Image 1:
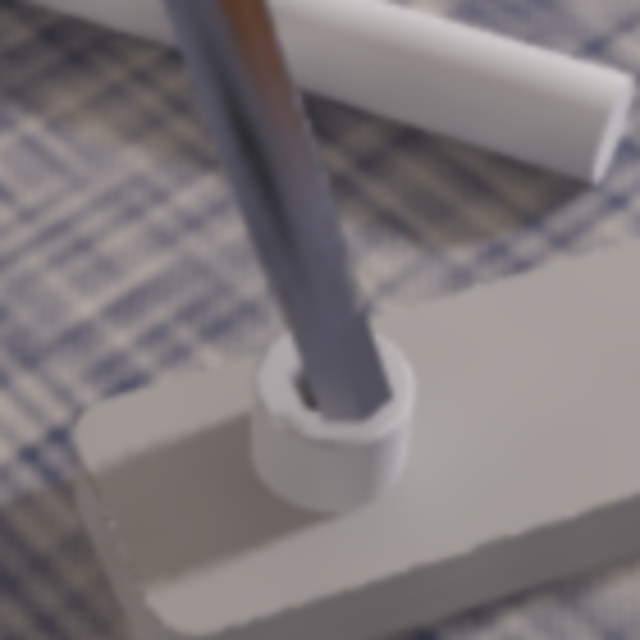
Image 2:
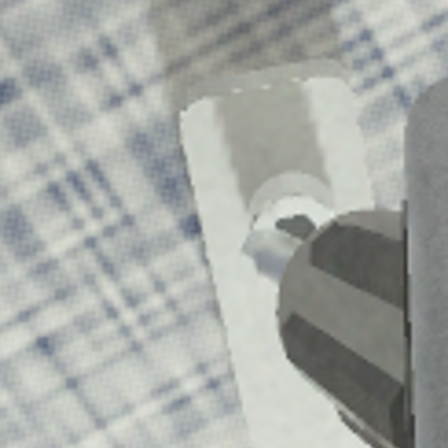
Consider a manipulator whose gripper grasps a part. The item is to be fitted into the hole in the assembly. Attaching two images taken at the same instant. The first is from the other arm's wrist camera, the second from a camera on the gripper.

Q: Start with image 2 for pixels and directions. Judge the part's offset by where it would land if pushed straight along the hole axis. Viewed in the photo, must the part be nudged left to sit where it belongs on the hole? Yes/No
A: No

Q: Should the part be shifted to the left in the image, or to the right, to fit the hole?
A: It should be shifted to the right.

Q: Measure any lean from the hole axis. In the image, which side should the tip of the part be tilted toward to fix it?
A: Right

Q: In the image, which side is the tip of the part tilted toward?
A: Left

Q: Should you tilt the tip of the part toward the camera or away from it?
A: toward

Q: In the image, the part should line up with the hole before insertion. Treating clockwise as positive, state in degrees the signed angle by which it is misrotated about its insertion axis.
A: +10°
